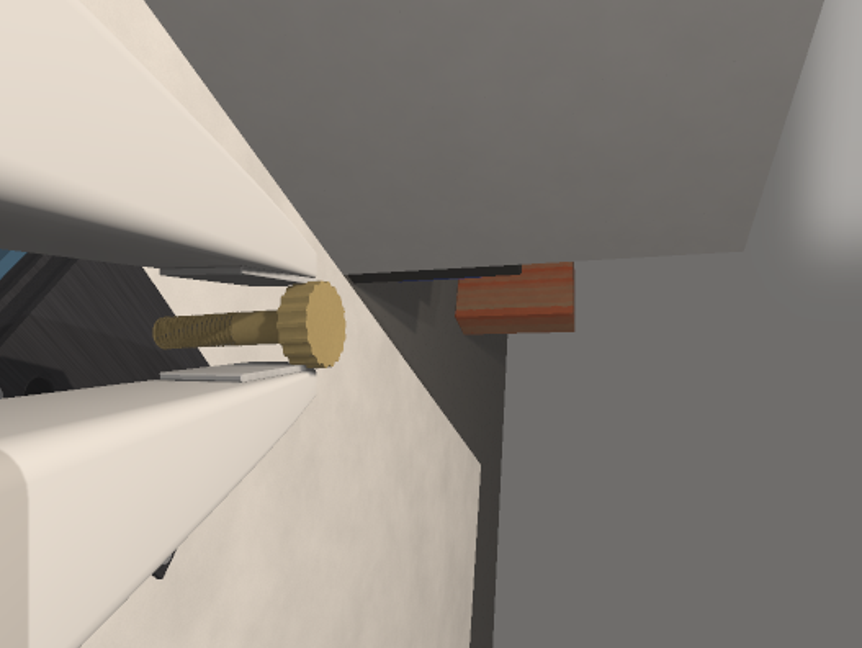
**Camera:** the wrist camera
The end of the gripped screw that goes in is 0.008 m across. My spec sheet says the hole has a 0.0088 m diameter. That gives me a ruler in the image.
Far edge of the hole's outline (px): (58, 393)
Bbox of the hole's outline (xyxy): [28, 377, 58, 412]
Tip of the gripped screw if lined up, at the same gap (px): (148, 395)
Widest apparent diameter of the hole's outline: 35 px
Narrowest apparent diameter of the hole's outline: 30 px
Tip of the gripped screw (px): (163, 333)
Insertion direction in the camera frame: [-0.95, 0.03, 0.30]
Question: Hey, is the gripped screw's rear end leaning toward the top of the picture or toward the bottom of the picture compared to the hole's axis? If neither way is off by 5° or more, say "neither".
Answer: neither
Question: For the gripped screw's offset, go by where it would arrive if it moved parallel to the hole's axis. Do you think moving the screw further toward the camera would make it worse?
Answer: No
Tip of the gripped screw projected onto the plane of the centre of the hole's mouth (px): (61, 336)
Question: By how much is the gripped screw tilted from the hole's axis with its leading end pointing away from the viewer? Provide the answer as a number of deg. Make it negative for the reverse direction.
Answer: 2
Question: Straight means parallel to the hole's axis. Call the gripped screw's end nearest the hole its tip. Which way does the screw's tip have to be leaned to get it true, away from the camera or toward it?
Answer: Toward
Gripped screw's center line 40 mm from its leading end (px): (308, 325)
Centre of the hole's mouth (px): (43, 394)
